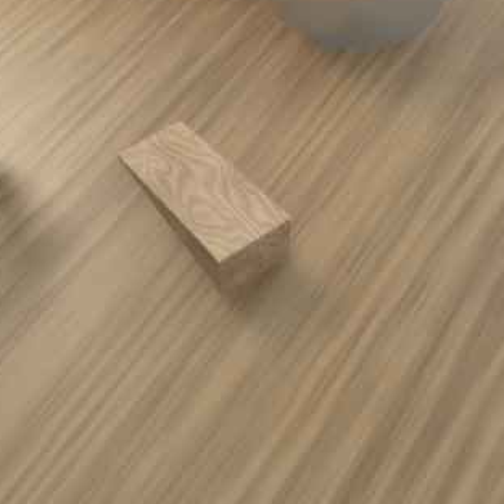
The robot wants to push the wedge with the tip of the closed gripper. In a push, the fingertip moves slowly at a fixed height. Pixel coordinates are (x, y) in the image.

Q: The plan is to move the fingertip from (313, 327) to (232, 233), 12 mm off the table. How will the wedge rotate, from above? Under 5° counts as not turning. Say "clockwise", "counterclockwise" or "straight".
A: straight
